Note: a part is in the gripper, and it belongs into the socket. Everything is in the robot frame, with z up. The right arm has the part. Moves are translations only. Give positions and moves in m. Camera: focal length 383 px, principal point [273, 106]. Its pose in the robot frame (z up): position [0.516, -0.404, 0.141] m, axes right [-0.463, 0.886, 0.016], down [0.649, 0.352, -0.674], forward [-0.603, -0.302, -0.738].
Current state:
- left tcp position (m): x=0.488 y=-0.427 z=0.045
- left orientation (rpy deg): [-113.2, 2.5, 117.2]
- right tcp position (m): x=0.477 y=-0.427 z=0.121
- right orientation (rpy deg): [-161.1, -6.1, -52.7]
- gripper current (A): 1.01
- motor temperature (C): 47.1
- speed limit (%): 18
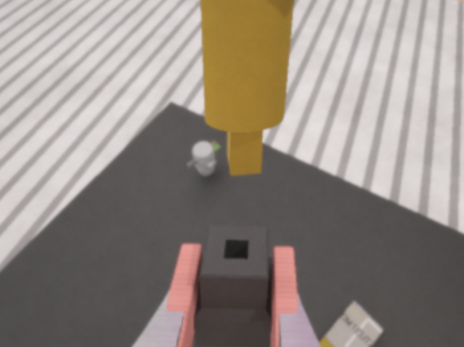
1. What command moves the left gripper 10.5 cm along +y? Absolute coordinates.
x=0.488 y=-0.322 z=0.045
